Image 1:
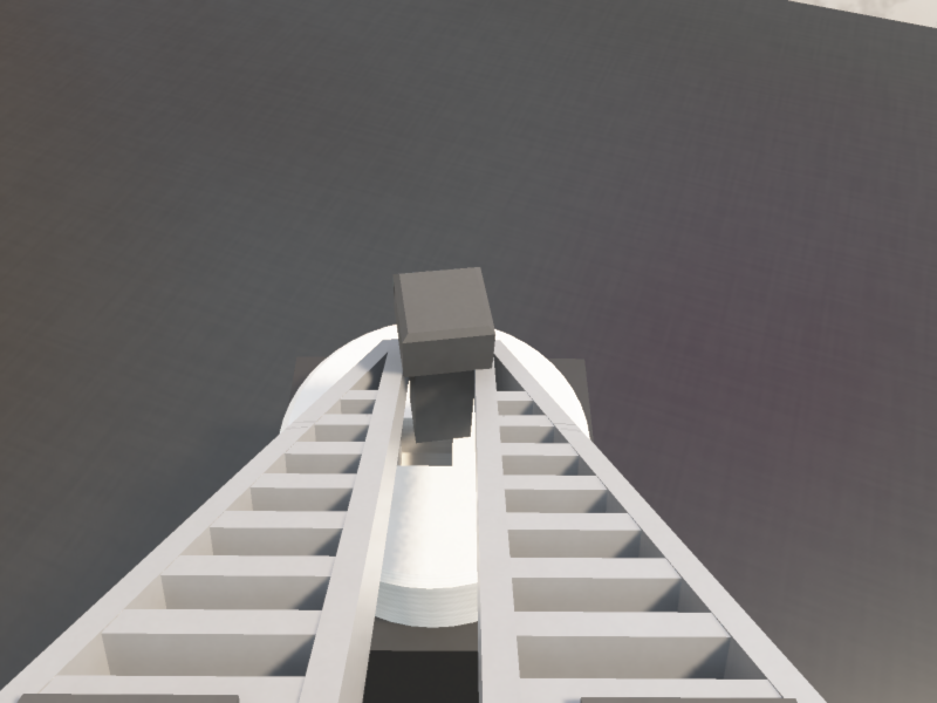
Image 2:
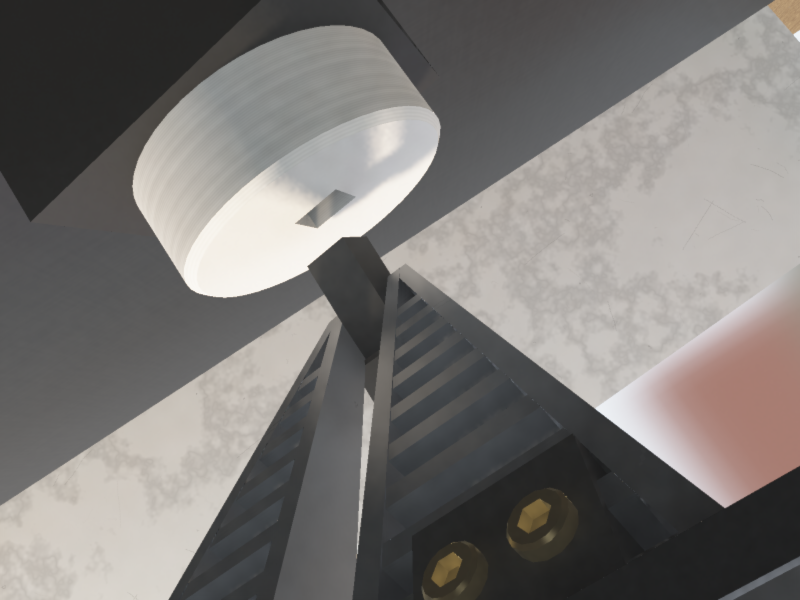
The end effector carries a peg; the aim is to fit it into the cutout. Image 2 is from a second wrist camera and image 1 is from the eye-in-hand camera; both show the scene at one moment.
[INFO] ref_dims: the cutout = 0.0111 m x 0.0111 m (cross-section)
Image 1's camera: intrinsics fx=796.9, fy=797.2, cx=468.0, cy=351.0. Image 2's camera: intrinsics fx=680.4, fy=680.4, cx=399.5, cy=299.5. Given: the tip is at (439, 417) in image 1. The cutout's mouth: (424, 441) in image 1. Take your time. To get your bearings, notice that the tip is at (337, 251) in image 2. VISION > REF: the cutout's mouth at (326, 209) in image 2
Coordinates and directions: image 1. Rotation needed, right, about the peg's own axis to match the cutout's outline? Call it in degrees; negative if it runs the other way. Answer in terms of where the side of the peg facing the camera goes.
-9

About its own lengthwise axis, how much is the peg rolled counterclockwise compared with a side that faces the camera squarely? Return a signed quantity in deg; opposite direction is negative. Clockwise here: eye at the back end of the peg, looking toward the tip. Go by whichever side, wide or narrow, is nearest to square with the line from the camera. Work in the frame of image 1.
9

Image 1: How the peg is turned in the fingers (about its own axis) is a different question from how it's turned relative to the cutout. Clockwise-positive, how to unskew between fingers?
+9°

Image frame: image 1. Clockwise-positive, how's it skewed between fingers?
-9°

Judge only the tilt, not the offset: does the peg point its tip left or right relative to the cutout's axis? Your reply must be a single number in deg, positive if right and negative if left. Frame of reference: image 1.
-2

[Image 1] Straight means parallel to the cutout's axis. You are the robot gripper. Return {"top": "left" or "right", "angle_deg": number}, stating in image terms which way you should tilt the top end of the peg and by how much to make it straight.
{"top": "left", "angle_deg": 2}
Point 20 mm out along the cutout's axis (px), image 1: (420, 381)
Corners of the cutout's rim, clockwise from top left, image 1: (398, 417), (453, 417), (452, 466), (394, 465)
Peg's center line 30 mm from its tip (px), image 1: (442, 312)
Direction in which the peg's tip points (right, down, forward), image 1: [-0.04, 0.62, 0.79]
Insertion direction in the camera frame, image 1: [-0.01, 0.62, 0.79]
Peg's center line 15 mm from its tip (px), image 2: (375, 311)
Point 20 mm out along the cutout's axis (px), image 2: (379, 288)
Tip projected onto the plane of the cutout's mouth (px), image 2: (315, 219)
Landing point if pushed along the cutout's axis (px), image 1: (440, 440)
